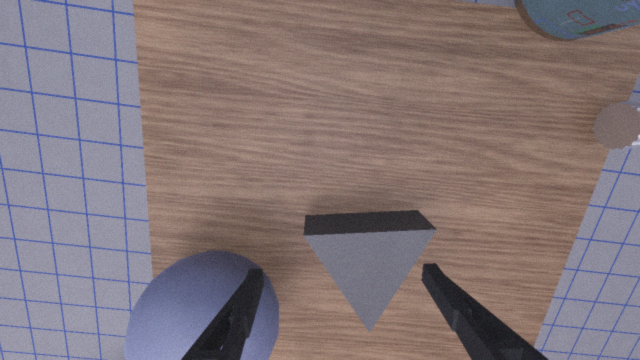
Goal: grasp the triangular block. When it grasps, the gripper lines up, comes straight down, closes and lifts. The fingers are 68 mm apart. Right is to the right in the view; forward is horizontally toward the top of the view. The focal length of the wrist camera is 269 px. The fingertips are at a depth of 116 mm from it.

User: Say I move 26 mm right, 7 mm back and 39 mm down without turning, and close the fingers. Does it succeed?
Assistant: No

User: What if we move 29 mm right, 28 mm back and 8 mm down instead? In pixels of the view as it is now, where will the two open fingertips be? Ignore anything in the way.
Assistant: (330, 316) and (468, 311)

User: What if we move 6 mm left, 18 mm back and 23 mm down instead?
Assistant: (262, 280) and (390, 276)

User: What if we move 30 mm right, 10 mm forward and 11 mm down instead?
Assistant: (332, 242) and (479, 238)
